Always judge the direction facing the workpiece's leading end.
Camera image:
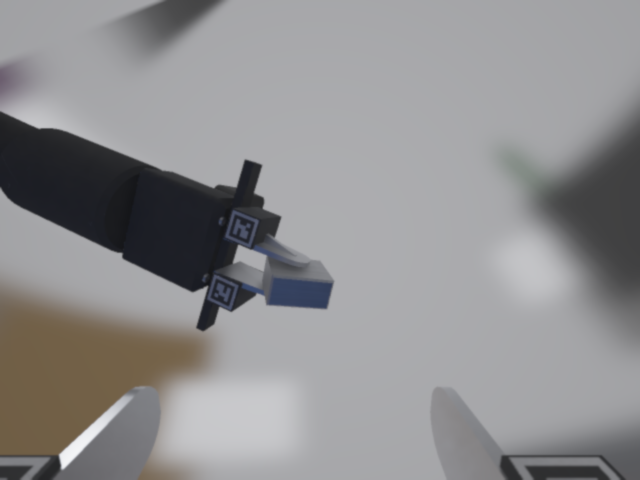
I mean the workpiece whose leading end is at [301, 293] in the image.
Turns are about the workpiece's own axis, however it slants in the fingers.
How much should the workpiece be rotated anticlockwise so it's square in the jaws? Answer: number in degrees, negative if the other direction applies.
-7
